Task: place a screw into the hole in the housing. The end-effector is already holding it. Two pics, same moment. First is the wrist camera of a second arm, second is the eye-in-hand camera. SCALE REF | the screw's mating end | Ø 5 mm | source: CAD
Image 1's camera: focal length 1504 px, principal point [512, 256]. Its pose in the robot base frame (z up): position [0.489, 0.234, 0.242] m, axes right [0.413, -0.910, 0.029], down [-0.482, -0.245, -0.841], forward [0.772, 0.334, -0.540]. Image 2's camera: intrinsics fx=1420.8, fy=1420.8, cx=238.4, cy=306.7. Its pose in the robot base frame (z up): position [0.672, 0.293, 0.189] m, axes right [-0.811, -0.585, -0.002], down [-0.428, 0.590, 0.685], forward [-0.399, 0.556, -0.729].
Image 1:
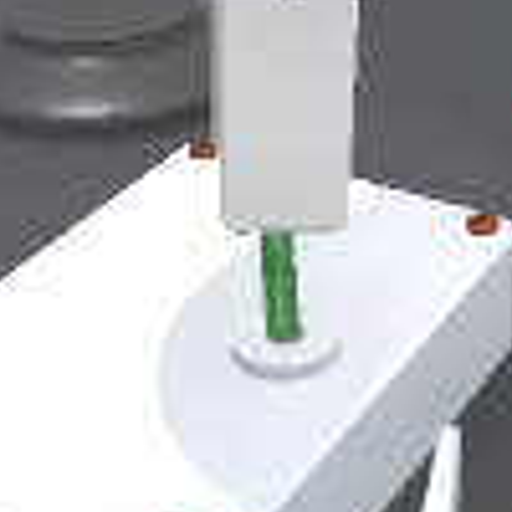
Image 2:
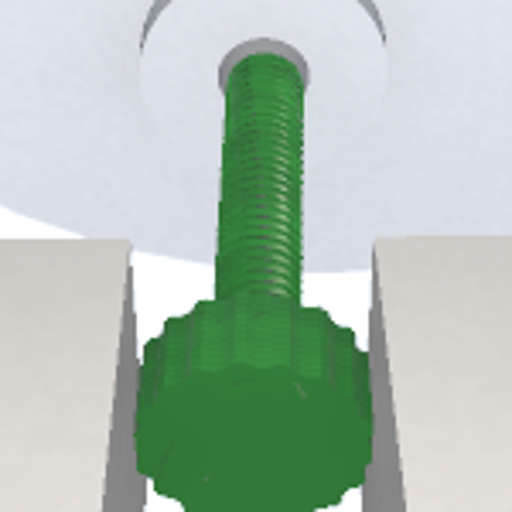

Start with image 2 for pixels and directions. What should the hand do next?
It's lined up and straight, so slide it straight in.
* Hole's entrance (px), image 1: [285, 334]
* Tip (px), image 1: [283, 333]
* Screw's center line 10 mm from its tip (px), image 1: [279, 275]
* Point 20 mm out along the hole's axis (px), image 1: [277, 217]
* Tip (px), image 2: [264, 83]
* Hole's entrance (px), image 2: [263, 77]
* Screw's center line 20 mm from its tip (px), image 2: [258, 293]
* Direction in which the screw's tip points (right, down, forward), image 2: [0.03, -0.68, 0.73]
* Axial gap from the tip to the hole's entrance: 0.2 mm
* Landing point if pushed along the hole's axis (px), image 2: [264, 81]
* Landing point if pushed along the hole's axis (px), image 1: [283, 334]
